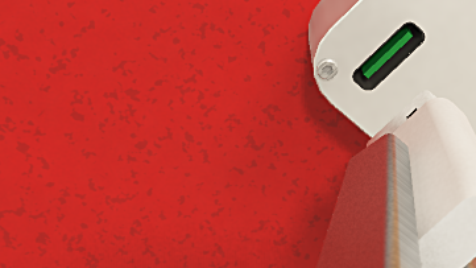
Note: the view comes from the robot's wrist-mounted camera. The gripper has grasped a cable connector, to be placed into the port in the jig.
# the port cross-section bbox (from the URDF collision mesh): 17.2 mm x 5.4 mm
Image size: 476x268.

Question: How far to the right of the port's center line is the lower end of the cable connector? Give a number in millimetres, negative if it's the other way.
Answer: -1.9
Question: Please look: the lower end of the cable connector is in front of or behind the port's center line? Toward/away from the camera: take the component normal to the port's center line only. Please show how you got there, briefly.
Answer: Tip at [402, 123], port at [388, 56]
Gap along the axis ≈ 19.1 mm
Pushed straight in, it lands at [388, 82]
Its miss has a component of 24.6 px away from the viewer
Scale that way ≈ 4.29 px/mm
Offset = 24.6 / 4.29 = 5.7 mm
Answer: behind
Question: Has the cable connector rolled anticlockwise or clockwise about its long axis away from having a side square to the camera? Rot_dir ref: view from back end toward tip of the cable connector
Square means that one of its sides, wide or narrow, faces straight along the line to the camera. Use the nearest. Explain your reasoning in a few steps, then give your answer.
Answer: Across its tip, its midline runs from [372, 152] to [433, 94]
Square to the camera, that would run from [361, 137] to [443, 109]
So it's rolled about 27° anticlockwise
Answer: anticlockwise
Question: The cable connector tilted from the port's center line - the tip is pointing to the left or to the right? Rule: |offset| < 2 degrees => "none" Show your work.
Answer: Tip at [402, 123]
30 mm back along its center line: [432, 209]
If it were straight, that would be at [432, 209]
The difference has a component of 0.6 px to the left
At about 6.33 px/mm, that's 0.6 / 6.33 = 0.1 mm
Its back end leans asin(0.1 / 30) = 0° that way
Answer: none
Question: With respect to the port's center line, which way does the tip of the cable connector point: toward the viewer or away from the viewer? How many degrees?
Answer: 0 degrees
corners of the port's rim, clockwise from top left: [350, 76], [409, 20], [426, 37], [368, 92]
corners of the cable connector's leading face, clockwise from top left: [363, 144], [425, 87], [441, 102], [380, 159]
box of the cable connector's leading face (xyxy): [363, 87, 441, 159]
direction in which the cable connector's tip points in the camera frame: [-0.19, -0.39, 0.90]
